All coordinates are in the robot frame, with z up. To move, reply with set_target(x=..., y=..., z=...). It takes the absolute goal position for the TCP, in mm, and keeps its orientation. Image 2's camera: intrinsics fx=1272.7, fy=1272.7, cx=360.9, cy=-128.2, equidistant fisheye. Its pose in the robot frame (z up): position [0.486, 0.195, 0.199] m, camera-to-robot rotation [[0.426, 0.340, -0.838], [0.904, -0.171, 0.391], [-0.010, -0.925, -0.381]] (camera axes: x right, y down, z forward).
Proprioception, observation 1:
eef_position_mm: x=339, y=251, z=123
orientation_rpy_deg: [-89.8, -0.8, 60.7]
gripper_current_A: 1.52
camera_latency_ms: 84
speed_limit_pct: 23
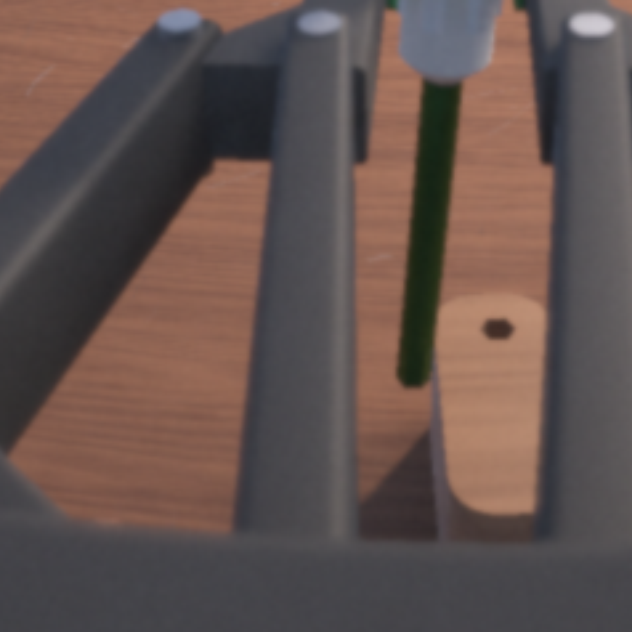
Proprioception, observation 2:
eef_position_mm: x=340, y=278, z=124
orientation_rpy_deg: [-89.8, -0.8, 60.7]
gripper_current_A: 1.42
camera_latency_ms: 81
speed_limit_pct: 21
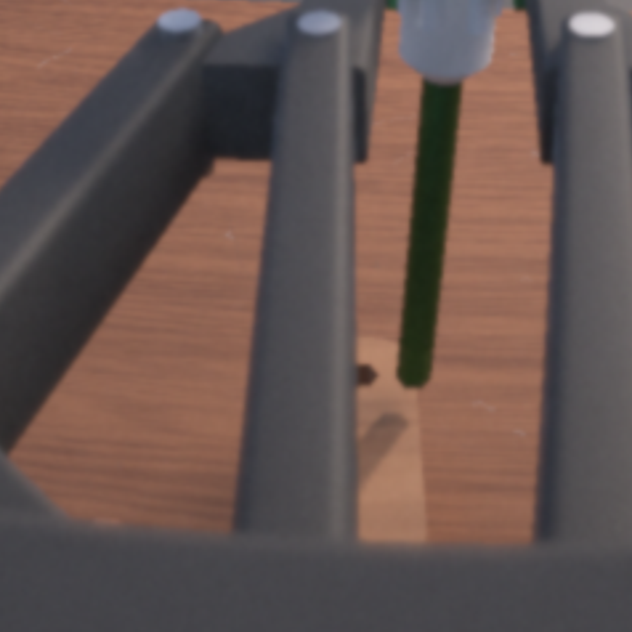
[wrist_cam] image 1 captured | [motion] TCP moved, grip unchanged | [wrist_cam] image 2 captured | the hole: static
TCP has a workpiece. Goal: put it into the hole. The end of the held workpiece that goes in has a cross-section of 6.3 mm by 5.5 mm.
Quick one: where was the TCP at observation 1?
x=339, y=251, z=123

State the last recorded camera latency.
81 ms

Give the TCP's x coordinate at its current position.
340 mm

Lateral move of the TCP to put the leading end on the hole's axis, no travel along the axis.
set_target(x=331, y=272, z=124)
